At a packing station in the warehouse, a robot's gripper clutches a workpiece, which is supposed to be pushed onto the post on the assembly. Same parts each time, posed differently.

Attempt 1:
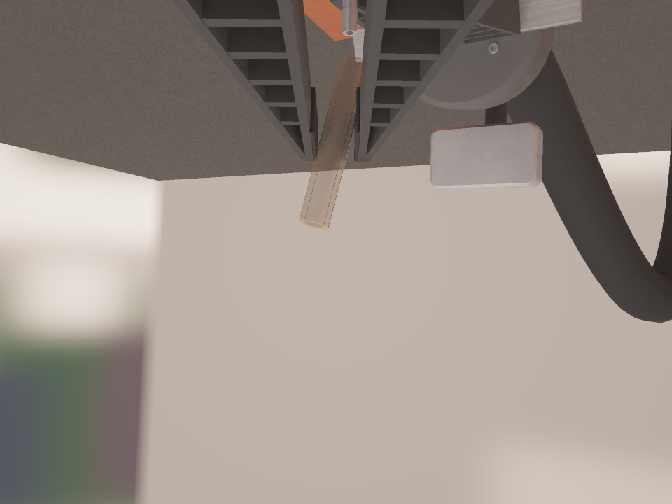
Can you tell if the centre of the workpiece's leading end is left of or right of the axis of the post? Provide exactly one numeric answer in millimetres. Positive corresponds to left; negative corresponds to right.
-1.9
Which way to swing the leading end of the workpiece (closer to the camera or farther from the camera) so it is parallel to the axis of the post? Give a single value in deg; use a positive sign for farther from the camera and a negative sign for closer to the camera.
-9
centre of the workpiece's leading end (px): (355, 63)
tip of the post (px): (349, 33)

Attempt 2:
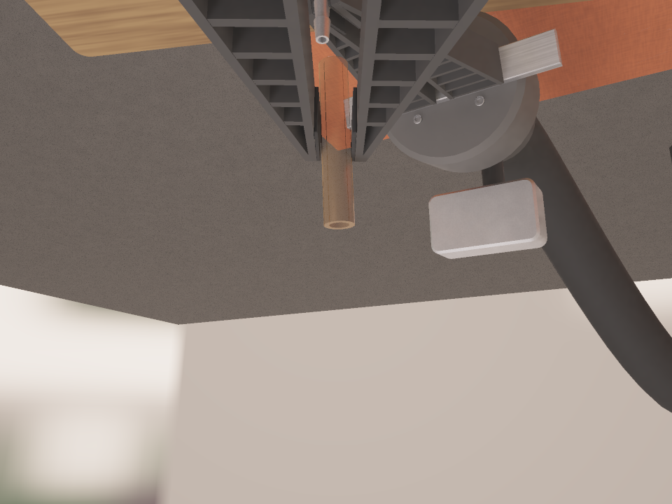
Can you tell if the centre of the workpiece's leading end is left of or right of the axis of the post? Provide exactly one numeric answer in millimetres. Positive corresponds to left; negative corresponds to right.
-3.4
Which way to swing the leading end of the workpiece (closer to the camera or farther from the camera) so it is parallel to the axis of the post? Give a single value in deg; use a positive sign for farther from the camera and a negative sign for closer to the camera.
3
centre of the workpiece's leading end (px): (333, 63)
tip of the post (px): (322, 39)

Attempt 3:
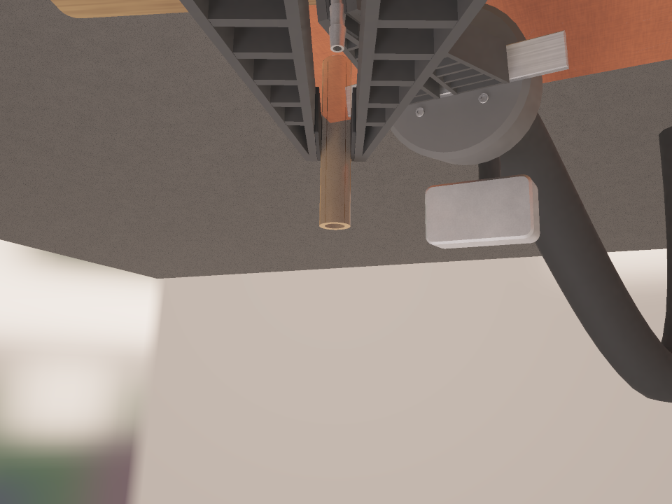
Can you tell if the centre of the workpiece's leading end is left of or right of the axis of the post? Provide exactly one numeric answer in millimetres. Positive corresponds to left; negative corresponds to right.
0.0
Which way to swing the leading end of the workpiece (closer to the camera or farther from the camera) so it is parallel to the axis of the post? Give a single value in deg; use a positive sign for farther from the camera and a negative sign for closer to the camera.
0
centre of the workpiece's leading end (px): (337, 62)
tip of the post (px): (337, 48)
